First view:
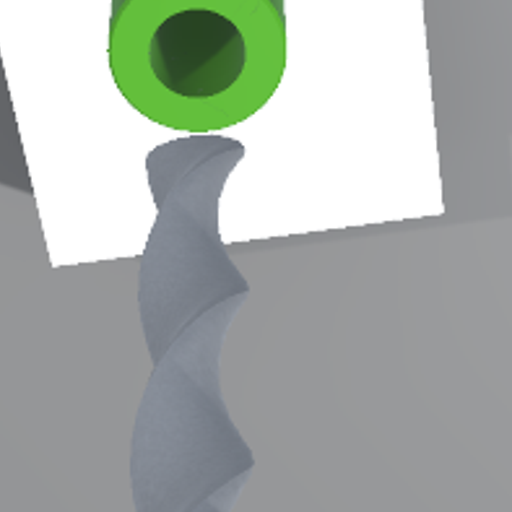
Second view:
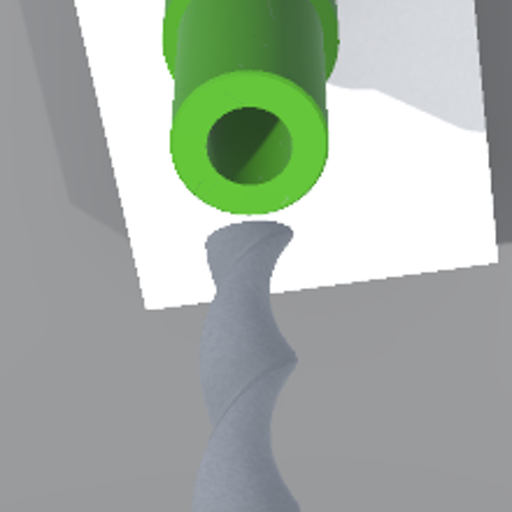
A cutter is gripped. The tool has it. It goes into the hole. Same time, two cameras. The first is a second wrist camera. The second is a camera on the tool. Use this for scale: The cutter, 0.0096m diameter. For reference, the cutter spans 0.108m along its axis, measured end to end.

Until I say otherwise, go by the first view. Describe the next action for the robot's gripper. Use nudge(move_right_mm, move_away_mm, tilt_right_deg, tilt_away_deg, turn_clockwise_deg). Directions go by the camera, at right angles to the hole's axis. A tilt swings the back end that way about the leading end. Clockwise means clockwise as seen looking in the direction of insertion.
nudge(0.1, 0.0, 0, 0, 0)
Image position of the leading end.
(195, 155)
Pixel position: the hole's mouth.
(197, 54)
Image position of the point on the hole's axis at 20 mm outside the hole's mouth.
(196, 152)
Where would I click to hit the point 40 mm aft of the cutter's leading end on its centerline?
(193, 407)
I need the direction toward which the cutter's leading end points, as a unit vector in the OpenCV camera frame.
[0.00, -0.63, 0.77]
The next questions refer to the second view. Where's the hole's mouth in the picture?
(249, 146)
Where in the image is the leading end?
(249, 238)
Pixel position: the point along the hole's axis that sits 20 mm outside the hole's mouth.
(248, 235)
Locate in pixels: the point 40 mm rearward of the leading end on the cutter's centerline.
(247, 465)
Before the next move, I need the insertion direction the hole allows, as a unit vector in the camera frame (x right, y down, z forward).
[0.00, -0.63, 0.77]
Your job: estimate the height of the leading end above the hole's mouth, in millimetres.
20.7 mm
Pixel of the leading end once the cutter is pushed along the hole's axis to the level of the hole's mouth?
(250, 146)
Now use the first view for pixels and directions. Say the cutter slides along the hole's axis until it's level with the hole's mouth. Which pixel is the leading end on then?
(196, 54)
